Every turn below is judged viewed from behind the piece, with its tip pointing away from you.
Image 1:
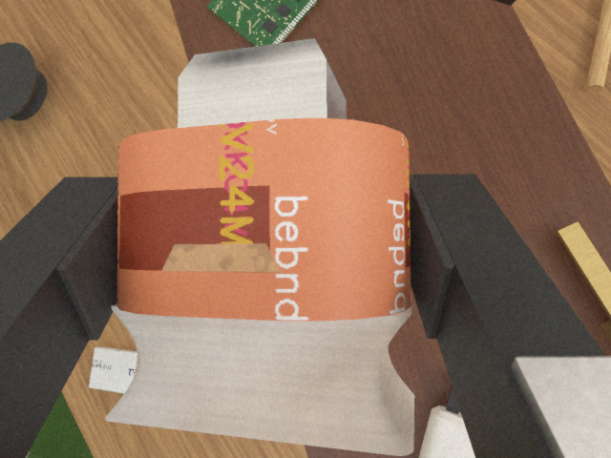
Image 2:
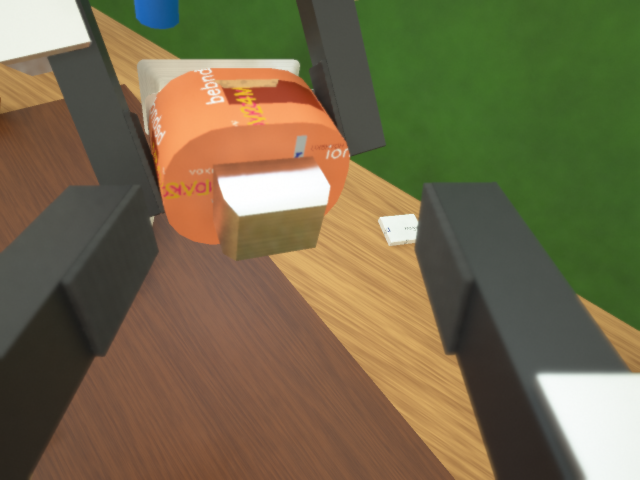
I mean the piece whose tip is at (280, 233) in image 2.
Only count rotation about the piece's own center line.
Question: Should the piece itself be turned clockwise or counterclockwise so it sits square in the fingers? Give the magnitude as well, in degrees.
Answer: Clockwise, 14 degrees
